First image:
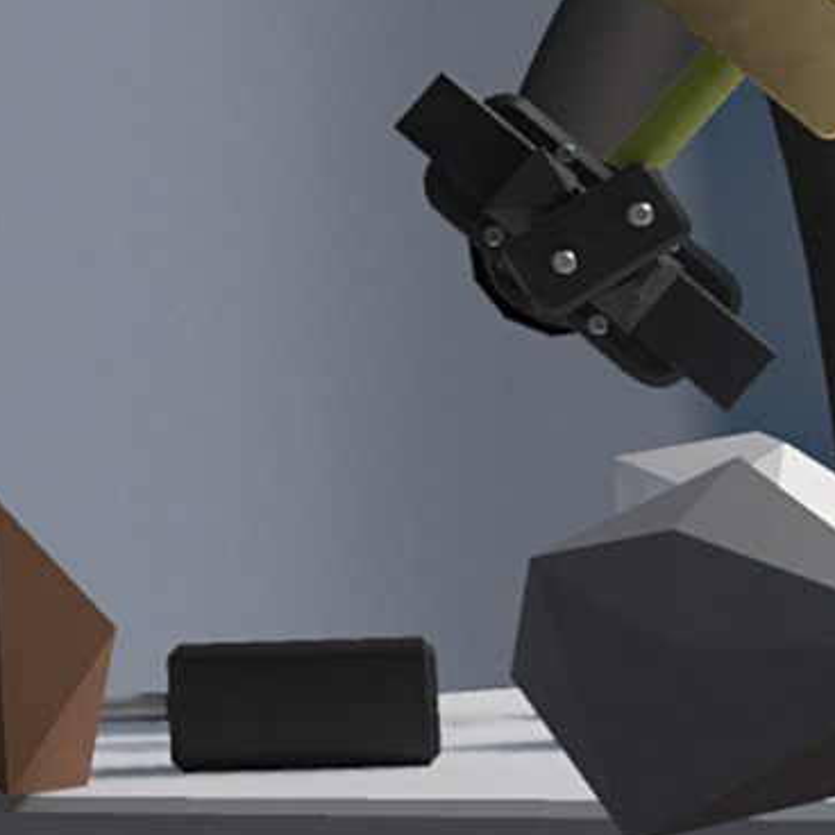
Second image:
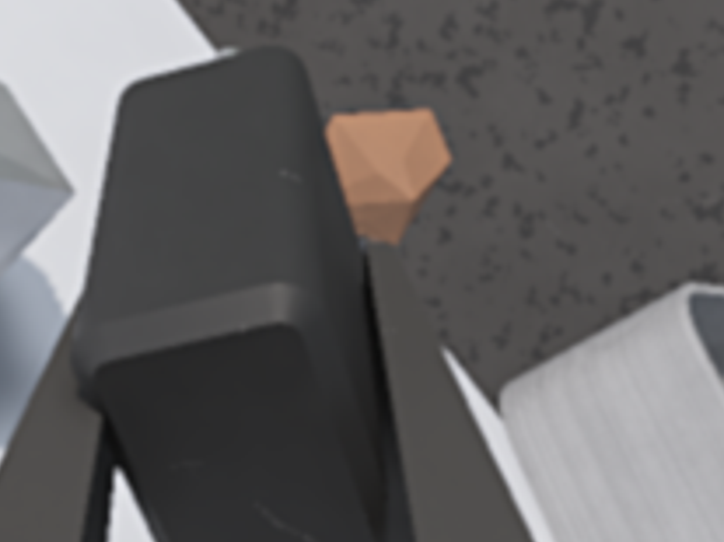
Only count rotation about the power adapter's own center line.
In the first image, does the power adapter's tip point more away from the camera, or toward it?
toward

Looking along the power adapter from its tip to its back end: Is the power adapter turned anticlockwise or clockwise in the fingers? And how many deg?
16.5 degrees clockwise

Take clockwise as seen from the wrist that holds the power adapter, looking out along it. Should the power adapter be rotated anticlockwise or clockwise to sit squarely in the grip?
clockwise
